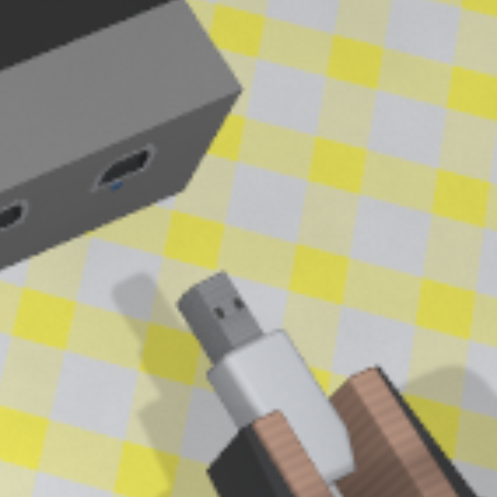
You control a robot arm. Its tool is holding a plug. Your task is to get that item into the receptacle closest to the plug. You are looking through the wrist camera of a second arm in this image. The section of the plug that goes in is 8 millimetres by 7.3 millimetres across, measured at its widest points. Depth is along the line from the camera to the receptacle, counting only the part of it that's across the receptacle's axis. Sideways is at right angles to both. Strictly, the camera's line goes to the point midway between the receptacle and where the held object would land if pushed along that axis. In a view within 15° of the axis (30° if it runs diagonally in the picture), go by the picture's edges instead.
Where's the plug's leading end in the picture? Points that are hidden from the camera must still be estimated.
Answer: (202, 285)

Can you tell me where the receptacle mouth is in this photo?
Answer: (125, 166)

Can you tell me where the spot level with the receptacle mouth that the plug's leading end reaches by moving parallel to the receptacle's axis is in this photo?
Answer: (128, 165)
